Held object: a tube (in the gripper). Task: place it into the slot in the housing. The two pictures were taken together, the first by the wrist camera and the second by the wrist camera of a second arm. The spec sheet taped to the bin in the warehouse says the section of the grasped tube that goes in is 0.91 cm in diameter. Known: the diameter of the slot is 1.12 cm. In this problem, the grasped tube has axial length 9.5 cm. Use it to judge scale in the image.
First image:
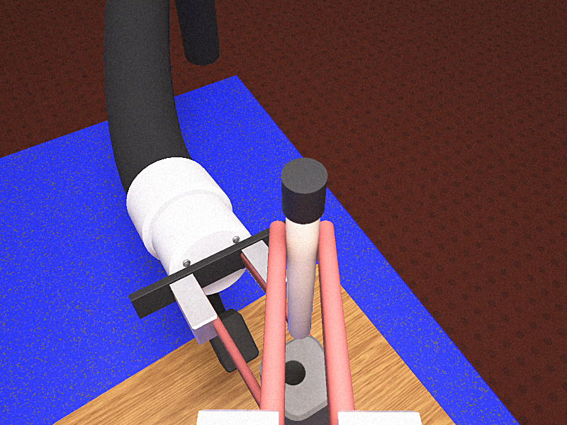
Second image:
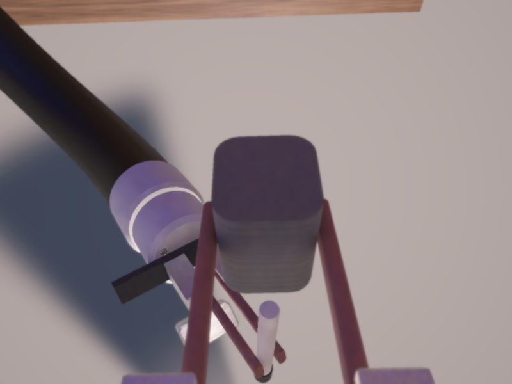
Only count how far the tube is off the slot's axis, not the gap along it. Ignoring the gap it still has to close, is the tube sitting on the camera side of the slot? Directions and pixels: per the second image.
Yes
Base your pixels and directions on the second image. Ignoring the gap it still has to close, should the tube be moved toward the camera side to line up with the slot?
No
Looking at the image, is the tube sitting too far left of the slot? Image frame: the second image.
No
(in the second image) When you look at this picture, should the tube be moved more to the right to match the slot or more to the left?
left
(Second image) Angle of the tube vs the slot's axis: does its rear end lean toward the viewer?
No
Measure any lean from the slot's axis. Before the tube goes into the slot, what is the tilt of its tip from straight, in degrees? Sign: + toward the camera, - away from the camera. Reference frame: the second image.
+2°
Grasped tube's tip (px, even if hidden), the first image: (299, 329)
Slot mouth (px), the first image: (293, 372)
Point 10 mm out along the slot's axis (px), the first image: (293, 364)
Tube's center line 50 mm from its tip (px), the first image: (301, 268)
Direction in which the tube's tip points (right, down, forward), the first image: [0.02, 0.58, 0.81]
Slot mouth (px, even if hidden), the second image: (258, 259)
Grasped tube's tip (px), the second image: (269, 309)
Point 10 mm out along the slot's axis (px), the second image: (258, 273)
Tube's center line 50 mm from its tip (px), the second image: (265, 348)
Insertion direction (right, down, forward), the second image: [-0.02, -0.65, -0.76]
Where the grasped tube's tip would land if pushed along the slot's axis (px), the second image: (270, 266)
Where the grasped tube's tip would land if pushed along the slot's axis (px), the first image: (297, 362)
